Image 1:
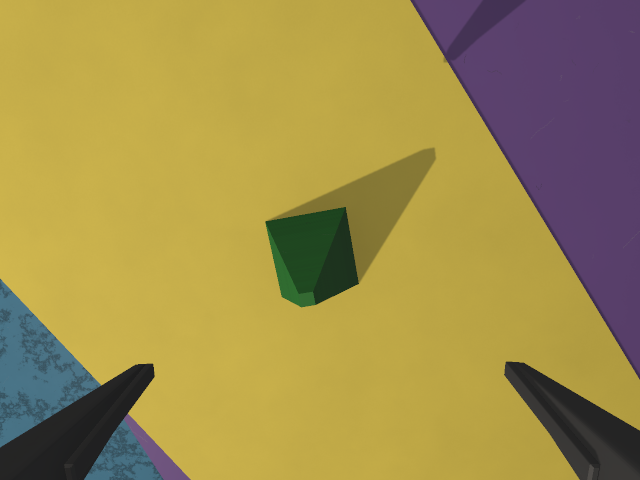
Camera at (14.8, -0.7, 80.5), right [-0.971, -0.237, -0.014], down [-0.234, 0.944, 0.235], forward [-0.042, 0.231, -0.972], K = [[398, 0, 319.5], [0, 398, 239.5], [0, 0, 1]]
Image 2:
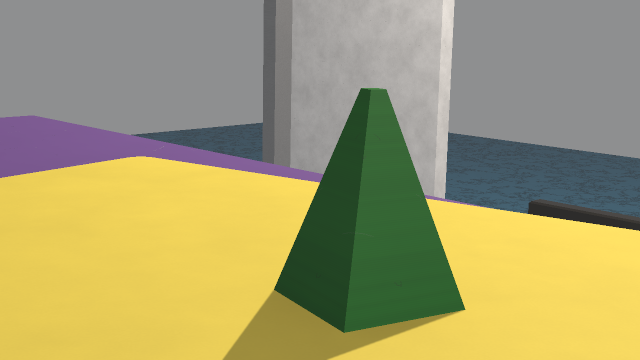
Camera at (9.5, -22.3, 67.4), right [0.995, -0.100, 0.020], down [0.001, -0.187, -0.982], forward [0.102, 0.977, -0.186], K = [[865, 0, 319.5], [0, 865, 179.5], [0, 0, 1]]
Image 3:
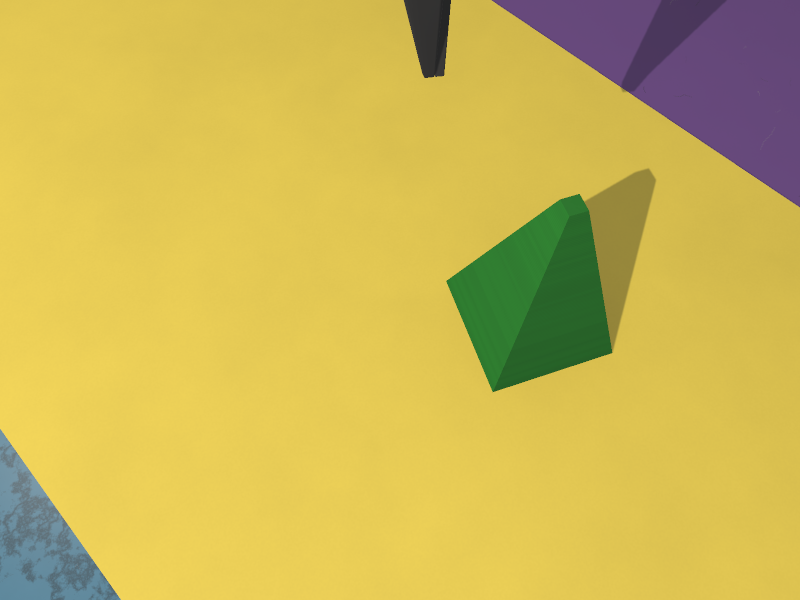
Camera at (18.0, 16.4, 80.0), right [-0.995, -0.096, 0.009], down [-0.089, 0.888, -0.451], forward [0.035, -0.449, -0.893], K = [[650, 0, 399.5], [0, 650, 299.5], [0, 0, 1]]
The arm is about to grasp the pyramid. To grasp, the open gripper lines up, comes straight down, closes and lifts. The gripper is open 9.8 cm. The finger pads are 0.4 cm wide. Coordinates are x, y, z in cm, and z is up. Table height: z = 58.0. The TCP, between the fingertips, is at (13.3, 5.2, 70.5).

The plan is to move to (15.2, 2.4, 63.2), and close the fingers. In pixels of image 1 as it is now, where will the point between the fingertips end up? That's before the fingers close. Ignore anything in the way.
(299, 211)

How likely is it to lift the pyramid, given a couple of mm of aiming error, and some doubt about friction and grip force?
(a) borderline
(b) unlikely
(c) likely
b

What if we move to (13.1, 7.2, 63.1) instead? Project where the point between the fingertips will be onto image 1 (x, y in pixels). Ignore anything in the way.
(321, 318)

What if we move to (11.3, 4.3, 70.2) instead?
(402, 347)

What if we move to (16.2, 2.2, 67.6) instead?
(265, 220)

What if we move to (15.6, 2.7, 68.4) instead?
(275, 246)

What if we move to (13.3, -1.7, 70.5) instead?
(397, 119)

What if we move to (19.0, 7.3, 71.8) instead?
(91, 416)

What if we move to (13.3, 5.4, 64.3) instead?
(326, 293)
